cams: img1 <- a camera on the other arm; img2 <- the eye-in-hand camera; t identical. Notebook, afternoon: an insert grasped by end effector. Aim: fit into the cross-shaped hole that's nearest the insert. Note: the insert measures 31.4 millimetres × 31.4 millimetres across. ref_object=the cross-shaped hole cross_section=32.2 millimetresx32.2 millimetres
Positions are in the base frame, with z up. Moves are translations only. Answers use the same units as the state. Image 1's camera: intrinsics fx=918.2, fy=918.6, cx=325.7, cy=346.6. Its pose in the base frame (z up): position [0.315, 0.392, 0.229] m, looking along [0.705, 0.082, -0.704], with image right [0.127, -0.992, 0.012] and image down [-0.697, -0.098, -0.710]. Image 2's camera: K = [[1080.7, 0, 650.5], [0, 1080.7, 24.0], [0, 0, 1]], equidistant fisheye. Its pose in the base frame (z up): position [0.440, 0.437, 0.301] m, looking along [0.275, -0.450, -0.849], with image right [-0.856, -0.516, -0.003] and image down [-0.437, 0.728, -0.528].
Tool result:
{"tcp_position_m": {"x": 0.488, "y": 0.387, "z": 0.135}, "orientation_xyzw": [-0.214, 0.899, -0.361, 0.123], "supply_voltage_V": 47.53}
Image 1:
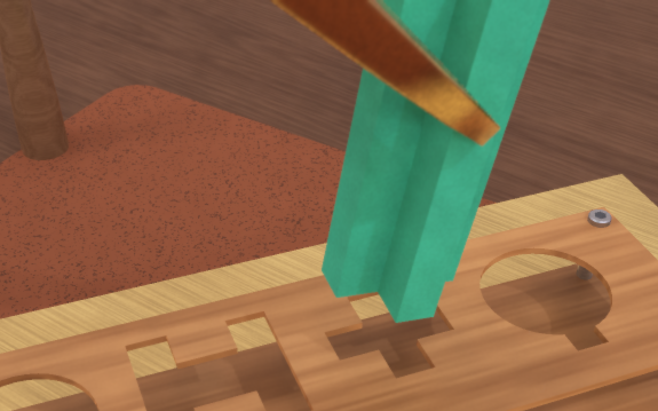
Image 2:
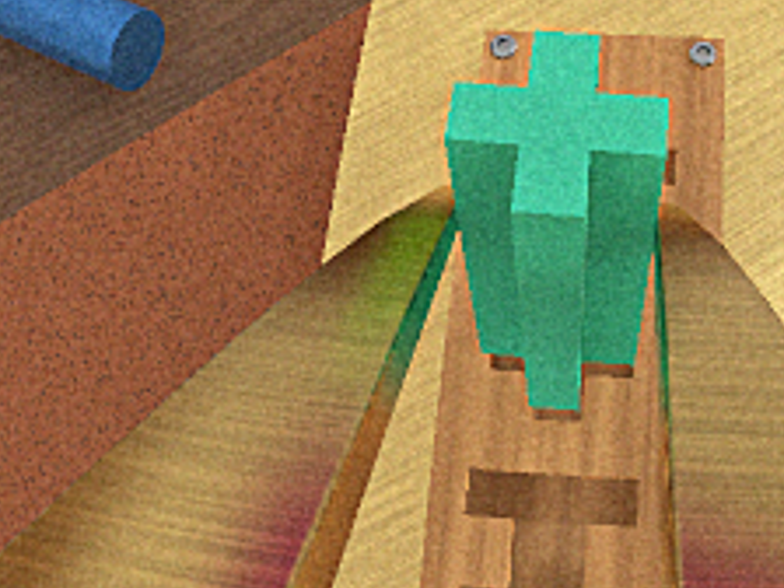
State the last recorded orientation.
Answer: [-0.214, 0.899, -0.361, 0.123]
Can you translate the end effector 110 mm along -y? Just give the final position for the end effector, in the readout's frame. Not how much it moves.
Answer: {"x": 0.488, "y": 0.277, "z": 0.135}
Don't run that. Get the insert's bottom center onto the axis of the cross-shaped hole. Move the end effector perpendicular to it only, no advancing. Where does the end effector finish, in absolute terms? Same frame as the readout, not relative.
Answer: {"x": 0.490, "y": 0.386, "z": 0.135}
